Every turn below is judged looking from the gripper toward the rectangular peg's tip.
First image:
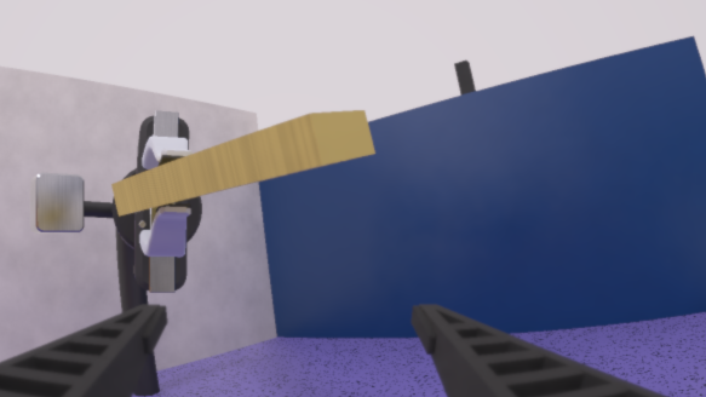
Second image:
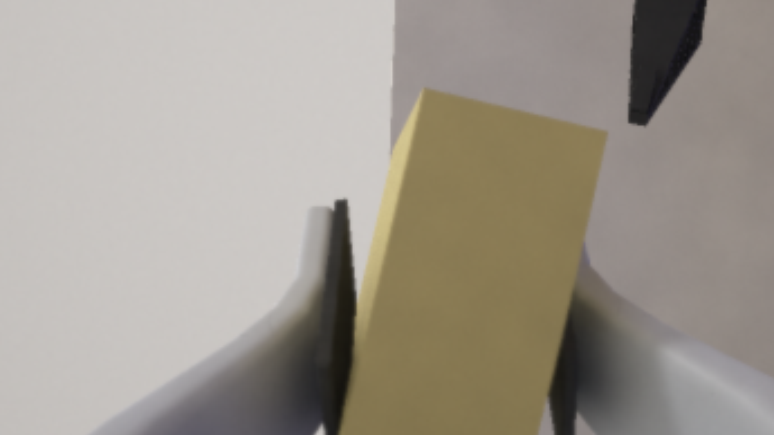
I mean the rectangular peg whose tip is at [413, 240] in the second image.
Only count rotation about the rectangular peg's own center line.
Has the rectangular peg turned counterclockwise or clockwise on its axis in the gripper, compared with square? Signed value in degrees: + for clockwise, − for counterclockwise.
16
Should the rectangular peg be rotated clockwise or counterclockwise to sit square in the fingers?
Counterclockwise
